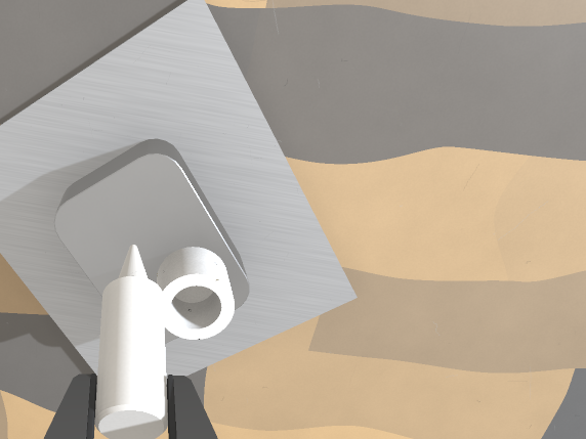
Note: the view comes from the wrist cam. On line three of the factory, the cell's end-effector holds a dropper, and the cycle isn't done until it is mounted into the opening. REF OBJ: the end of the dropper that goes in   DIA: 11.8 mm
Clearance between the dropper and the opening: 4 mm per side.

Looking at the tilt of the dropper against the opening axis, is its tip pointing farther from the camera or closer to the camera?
closer

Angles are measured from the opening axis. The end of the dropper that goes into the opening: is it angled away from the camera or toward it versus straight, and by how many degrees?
Toward the camera, 18°

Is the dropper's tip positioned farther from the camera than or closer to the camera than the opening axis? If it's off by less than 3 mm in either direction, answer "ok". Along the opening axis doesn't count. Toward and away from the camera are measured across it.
closer

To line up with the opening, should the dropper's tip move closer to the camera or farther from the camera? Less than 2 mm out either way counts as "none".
farther

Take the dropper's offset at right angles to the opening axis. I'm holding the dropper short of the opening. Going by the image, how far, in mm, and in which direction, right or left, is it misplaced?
20.8 mm, left

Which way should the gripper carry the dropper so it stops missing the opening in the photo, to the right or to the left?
It should carry it to the right.

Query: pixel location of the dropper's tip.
x=133, y=247

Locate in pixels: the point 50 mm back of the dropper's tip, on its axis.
x=131, y=379

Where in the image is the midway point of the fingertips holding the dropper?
x=131, y=379

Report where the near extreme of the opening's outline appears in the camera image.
x=195, y=285

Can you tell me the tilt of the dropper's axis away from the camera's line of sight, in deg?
43°

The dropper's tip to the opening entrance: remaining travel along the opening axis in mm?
25.7 mm

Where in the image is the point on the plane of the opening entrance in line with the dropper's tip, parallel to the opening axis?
x=135, y=217

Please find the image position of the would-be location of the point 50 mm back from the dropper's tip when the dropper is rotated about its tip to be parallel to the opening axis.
x=127, y=334

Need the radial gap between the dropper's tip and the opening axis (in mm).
44.7 mm
